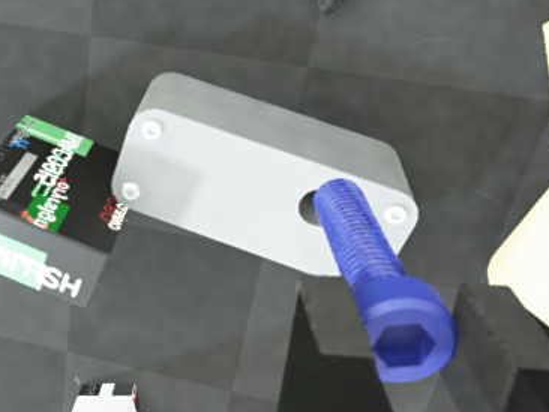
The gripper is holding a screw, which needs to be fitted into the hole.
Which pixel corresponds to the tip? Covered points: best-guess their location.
[337, 198]
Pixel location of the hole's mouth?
[320, 208]
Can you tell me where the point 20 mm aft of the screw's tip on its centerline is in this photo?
[361, 250]
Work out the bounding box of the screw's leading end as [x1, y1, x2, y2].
[313, 177, 362, 218]
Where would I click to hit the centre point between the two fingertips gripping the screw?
[393, 324]
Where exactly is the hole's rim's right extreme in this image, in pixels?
[343, 205]
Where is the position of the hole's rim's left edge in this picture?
[298, 210]
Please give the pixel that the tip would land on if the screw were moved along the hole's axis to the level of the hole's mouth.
[331, 158]
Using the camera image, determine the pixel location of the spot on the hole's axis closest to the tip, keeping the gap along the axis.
[326, 252]
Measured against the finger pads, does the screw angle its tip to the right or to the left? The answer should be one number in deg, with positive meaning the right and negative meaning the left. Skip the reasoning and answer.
-1
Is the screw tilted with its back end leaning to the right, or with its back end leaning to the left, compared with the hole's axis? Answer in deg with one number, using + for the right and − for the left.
+7
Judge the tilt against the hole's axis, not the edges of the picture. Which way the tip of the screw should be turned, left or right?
It should be turned to the right.
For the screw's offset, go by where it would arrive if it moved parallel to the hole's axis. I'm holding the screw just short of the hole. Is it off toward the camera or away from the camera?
It's off toward the camera.
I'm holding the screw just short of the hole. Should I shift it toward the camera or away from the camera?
I should shift it away from the camera.
